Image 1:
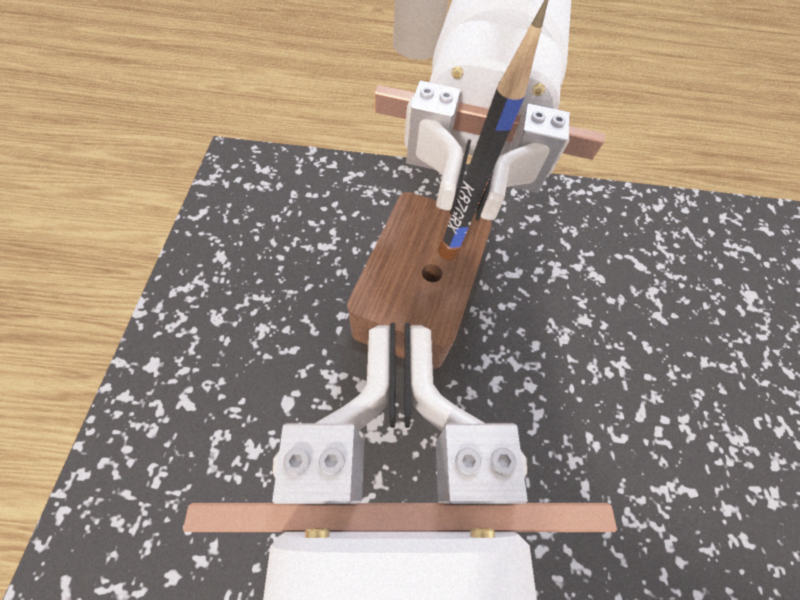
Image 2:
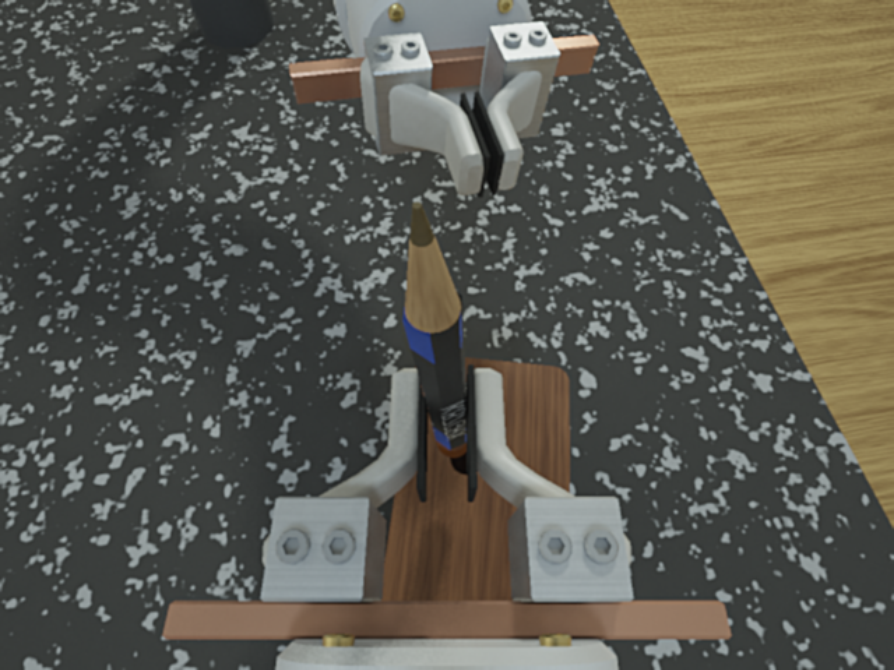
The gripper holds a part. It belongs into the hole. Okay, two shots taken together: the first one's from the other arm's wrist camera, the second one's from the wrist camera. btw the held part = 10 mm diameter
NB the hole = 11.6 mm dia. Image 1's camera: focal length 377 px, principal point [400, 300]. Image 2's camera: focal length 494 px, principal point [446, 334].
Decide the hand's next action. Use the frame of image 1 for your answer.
Tilt the part's upper end 3° left, pivoting on its leading end. Shift the part 4.8 mm left. Then push it straight in.
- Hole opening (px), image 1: [432, 273]
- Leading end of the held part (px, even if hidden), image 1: [447, 252]
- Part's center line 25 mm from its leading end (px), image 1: [460, 220]
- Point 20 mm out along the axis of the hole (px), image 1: [437, 252]
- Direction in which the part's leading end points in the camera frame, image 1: [-0.11, 0.46, 0.88]
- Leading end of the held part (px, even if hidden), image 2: [453, 442]
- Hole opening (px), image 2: [466, 458]
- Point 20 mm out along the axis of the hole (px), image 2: [469, 442]
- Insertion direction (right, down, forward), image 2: [0.00, 0.47, 0.88]
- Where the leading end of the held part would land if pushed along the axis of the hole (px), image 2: [452, 458]
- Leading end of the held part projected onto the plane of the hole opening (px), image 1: [440, 274]

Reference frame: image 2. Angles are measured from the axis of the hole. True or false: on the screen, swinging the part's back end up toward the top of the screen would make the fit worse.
False

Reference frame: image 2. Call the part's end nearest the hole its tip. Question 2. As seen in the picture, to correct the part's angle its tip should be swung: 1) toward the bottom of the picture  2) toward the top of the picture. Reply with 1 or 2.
1
